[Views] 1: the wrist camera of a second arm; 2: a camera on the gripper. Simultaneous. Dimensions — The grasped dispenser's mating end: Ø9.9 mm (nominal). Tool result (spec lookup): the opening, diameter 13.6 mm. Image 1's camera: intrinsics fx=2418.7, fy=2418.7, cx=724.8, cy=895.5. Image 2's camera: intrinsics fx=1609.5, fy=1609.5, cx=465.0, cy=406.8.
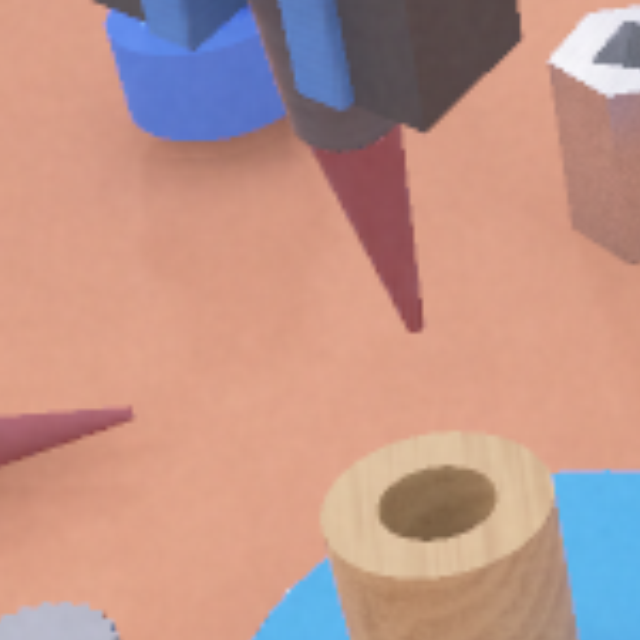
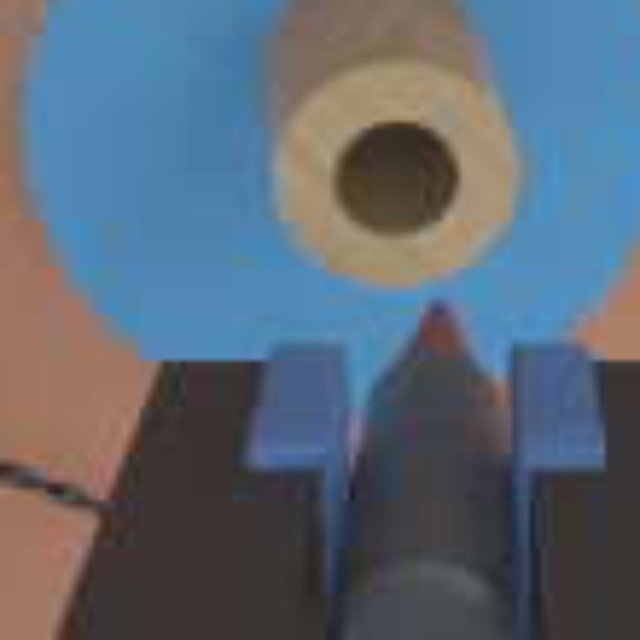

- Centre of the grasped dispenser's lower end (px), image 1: [415, 326]
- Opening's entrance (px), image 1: [437, 502]
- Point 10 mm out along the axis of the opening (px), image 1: [422, 429]
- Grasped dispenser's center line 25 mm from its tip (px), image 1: [362, 157]
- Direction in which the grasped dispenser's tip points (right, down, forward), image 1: [0.10, 0.46, 0.88]
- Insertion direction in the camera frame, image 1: [0.08, 0.68, 0.73]
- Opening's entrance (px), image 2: [396, 180]
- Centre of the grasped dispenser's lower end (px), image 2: [439, 307]
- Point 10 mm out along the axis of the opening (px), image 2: [405, 221]
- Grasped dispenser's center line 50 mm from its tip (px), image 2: [429, 508]
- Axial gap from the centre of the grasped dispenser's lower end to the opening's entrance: 19.7 mm
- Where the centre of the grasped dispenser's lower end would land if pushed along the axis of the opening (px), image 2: [419, 218]
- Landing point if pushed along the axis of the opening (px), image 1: [445, 473]
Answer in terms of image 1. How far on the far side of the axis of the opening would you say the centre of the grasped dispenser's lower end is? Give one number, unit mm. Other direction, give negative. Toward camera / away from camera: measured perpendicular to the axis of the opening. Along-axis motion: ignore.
5.1
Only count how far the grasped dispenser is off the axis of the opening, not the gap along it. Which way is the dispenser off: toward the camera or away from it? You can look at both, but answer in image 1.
Away from the camera, 5.1 mm.
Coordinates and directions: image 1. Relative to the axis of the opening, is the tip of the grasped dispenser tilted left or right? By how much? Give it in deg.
Right, 4°
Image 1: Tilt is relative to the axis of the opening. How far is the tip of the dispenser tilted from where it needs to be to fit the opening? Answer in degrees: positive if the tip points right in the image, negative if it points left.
+4°
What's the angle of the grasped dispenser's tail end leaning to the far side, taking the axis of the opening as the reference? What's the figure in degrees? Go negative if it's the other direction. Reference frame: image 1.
-15
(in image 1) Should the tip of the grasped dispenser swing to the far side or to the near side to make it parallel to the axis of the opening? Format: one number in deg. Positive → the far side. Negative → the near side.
-15
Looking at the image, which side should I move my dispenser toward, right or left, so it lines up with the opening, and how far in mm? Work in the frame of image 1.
Left, 1.5 mm
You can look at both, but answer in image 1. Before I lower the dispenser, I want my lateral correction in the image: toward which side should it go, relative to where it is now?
The left.
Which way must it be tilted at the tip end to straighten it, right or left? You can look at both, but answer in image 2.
left
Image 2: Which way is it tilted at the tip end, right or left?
right
